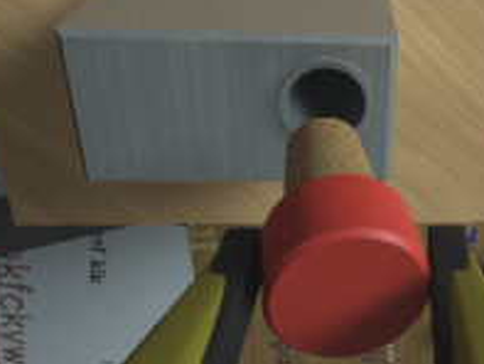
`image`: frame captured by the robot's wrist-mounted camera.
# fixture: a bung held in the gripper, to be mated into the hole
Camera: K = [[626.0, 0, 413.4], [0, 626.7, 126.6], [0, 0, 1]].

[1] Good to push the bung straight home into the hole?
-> No. Swing the bung's rear end 7 degrees left, pivoting on its tip. Shift the bung 1 mm to the near side. Then guide it straight in.
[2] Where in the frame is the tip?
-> [323, 150]
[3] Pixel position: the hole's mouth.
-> [327, 104]
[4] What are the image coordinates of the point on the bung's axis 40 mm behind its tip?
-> [346, 282]
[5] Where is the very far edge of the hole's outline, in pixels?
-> [325, 139]
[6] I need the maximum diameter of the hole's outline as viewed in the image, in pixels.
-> 79 px
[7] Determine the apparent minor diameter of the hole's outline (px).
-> 71 px
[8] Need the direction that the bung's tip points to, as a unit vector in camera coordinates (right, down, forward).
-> [-0.21, -0.47, 0.86]
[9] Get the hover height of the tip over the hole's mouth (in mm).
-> 21 mm
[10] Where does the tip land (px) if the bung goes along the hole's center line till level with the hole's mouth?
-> [326, 108]
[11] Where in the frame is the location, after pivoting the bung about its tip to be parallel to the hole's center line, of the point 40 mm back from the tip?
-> [316, 279]
